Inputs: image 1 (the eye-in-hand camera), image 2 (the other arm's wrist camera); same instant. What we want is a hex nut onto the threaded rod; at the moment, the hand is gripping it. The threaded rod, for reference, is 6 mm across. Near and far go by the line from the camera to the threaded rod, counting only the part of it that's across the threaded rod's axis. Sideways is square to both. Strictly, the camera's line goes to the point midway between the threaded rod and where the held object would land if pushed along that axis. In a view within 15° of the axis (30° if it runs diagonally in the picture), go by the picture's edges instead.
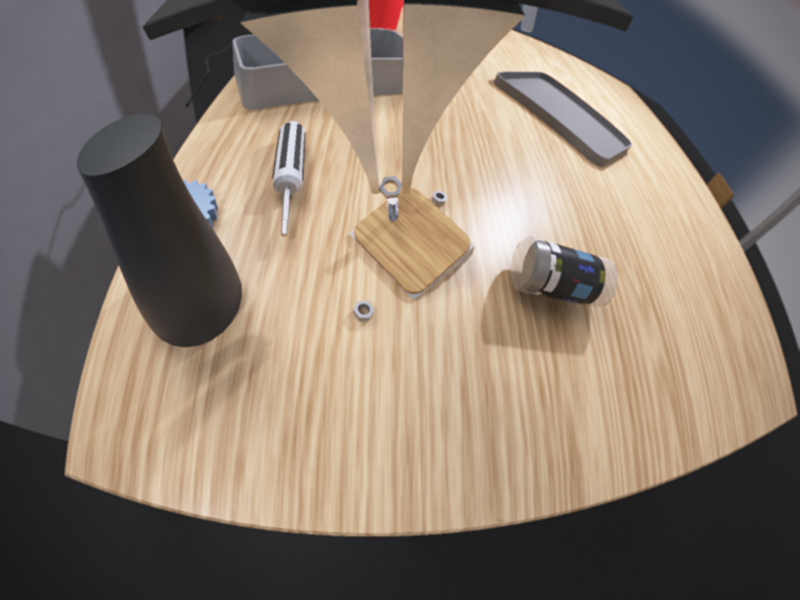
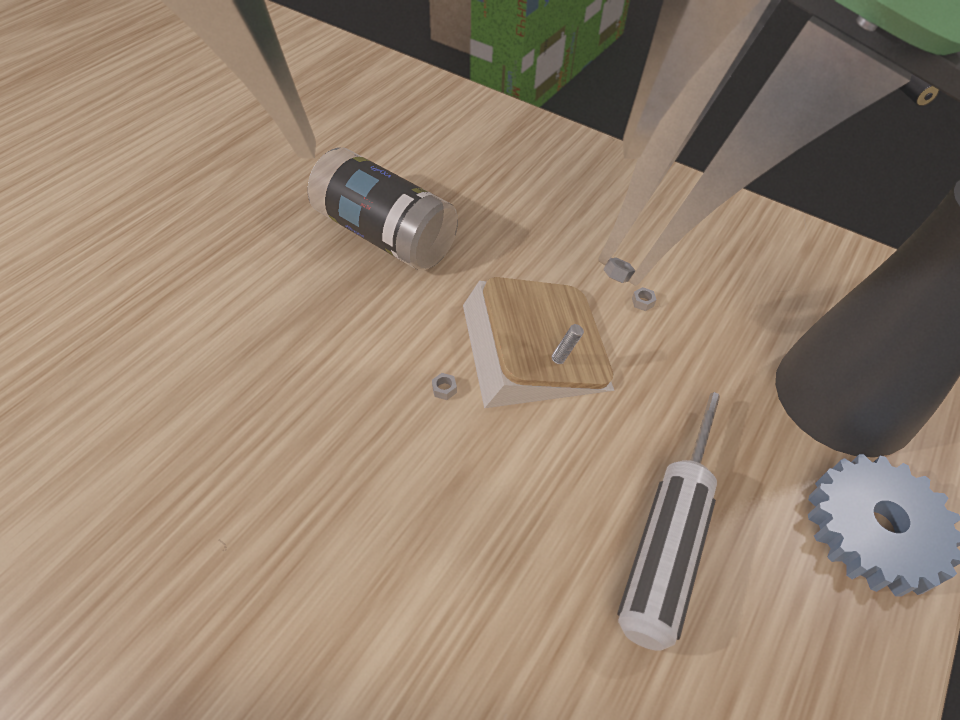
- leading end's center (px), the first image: [390, 189]
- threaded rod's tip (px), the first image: [392, 200]
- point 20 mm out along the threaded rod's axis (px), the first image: [391, 179]
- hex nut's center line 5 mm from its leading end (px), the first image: [391, 185]
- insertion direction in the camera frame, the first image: [0.00, 0.29, 0.96]
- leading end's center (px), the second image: [616, 276]
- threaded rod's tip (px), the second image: [577, 329]
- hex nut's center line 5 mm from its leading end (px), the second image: [622, 264]
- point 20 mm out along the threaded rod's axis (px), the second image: [600, 295]
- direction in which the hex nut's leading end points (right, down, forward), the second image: [-0.34, 0.78, 0.52]
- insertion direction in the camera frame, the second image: [-0.32, 0.61, 0.73]
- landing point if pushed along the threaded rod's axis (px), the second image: [588, 318]
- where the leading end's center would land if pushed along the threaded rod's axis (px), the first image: [391, 214]
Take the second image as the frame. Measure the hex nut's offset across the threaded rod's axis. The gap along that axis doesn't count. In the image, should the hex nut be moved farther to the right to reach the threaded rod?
No
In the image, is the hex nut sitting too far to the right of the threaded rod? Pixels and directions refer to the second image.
Yes
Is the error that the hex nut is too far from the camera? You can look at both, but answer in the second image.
Yes
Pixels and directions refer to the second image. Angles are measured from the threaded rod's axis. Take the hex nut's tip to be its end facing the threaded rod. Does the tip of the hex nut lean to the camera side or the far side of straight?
It leans to the camera side, by 14°.
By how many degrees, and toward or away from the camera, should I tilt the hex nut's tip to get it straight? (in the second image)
14 degrees, away from the camera.
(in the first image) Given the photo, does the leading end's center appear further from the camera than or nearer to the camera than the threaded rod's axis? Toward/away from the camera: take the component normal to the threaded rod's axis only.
nearer
